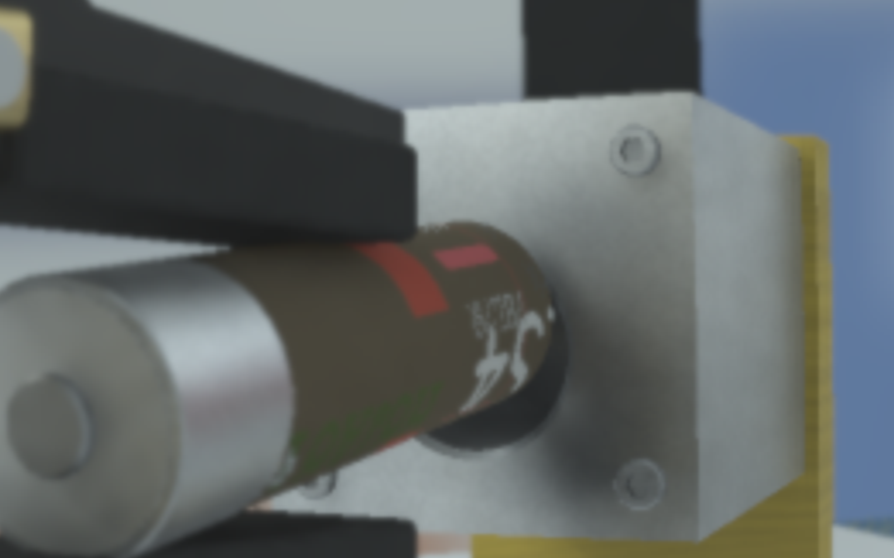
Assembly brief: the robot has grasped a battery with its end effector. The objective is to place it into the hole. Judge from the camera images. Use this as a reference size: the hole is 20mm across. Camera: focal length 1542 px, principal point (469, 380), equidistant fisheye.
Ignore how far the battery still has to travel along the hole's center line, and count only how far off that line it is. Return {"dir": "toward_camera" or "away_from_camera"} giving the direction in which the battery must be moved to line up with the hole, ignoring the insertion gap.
{"dir": "away_from_camera"}
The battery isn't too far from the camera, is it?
No, it isn't.
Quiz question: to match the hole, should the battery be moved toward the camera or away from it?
Away from it
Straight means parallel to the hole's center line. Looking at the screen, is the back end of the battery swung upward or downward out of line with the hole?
downward
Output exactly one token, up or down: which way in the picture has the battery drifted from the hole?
up
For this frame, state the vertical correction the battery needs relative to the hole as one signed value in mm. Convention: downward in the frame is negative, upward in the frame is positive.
-3.8 mm
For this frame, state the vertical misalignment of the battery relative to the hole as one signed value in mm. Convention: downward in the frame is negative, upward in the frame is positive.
+3.8 mm
